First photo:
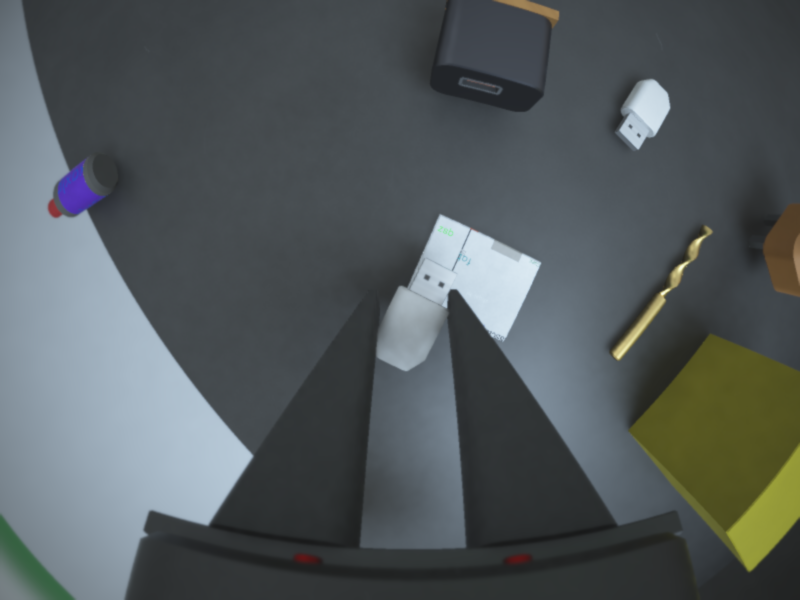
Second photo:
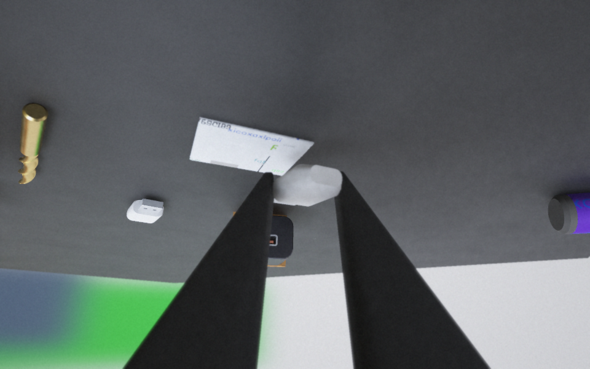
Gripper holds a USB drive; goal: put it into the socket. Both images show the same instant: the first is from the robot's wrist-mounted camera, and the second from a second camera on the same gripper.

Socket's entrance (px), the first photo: (480, 86)
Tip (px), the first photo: (441, 265)
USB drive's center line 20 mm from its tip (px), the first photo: (414, 319)
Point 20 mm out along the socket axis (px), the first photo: (470, 139)
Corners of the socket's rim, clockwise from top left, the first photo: (463, 78), (499, 88), (496, 93), (461, 84)
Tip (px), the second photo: (282, 198)
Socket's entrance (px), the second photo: (265, 239)
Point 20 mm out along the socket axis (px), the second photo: (269, 232)
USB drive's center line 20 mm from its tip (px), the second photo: (303, 187)
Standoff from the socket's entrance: 62.6 mm
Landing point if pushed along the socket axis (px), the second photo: (266, 231)
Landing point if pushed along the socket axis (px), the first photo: (476, 91)

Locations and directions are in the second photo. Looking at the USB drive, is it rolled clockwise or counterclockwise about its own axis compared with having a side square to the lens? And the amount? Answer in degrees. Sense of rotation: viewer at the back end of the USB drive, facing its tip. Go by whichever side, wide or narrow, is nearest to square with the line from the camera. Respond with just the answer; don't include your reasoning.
33° clockwise

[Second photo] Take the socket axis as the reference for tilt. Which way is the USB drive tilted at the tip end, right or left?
Left

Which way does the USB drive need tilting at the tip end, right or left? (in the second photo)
Right

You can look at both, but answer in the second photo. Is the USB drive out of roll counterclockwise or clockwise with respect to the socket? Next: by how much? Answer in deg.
0°

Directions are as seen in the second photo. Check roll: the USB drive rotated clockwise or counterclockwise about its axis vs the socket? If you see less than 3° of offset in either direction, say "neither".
neither

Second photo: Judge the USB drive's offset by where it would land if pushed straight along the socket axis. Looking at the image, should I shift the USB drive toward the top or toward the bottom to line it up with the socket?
Shift it toward the bottom of the image.

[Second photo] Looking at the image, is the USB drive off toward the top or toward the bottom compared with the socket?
It's off toward the top of the image.

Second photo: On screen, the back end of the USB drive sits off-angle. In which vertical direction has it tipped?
Down

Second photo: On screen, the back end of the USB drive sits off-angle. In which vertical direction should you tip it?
Up
